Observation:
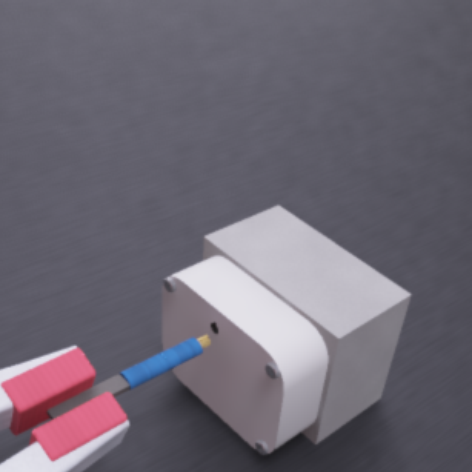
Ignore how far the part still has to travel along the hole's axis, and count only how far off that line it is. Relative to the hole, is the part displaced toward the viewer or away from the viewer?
Away from the viewer
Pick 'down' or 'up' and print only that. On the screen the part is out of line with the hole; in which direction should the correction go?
up
